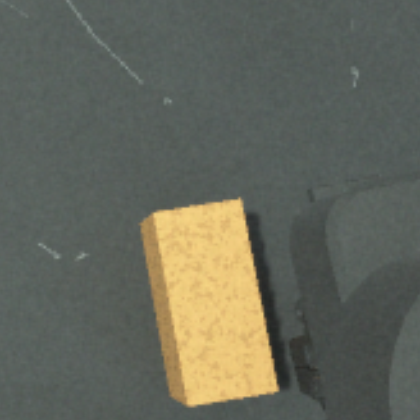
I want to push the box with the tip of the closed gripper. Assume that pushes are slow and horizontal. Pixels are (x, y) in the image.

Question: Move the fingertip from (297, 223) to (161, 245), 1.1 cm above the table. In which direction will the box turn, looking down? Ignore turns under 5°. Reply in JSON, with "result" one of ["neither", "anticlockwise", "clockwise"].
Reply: {"result": "anticlockwise"}
